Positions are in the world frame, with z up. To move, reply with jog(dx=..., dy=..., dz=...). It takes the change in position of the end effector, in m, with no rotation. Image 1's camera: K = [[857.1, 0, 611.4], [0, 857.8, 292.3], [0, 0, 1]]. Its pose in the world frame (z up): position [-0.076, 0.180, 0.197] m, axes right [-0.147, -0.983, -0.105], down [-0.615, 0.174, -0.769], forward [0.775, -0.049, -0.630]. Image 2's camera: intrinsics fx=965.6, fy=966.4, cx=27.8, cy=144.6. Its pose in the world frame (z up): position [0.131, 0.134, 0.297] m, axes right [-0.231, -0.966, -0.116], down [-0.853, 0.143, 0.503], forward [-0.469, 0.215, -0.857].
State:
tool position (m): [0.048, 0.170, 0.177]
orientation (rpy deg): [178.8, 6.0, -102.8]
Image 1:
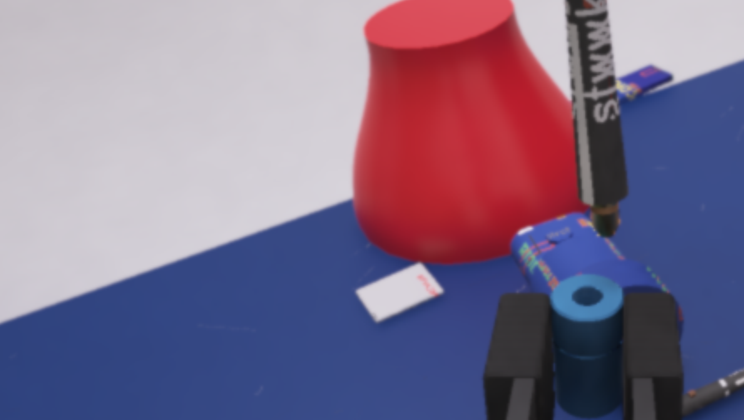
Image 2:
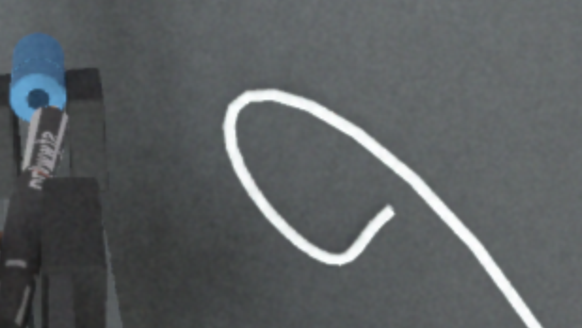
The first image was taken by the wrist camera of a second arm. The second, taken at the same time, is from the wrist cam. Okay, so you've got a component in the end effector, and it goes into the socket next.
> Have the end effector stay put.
jog(dx=0.000, dy=0.000, dz=0.000)
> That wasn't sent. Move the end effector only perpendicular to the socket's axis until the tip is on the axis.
jog(dx=-0.002, dy=0.004, dz=0.000)
